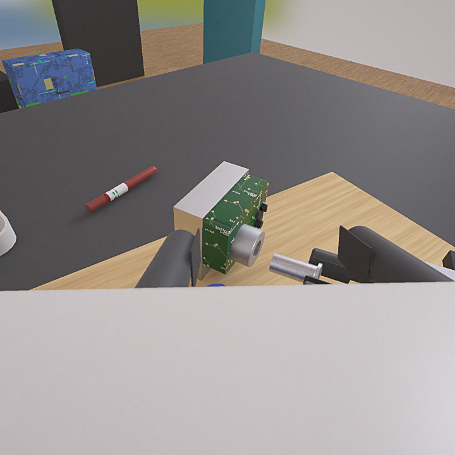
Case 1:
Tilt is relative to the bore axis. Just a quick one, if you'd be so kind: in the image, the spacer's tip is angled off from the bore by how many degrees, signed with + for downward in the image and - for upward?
+4°
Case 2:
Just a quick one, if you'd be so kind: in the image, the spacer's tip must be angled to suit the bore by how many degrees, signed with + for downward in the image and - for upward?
-4°
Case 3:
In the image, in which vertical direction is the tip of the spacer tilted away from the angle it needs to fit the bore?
Down
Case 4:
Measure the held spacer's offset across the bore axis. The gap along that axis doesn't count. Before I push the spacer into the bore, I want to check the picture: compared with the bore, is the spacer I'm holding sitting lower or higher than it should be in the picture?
lower
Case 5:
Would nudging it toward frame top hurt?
No
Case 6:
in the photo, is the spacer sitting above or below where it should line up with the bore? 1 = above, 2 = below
2
